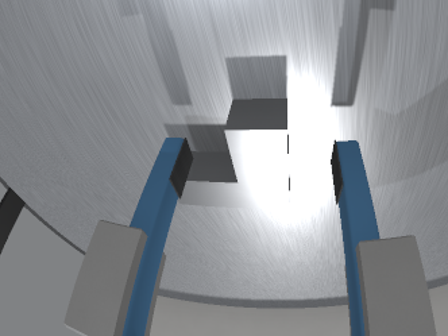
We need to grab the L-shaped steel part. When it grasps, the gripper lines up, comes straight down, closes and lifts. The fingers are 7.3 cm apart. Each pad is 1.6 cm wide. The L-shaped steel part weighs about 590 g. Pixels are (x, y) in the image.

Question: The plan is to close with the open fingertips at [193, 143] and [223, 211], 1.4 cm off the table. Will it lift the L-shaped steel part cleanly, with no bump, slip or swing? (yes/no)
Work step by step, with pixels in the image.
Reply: Way in: clear.
The fingers overlap it by 0.9 cm from their tips.
Width at the pads: 2.8 cm
Once gripped, the pads press on it head-on.
Weight: about 590 g
Center of mass: [240, 168], 2.5 cm horizontally from the middle of where it's gripped
The pads can hold that.
Answer: yes
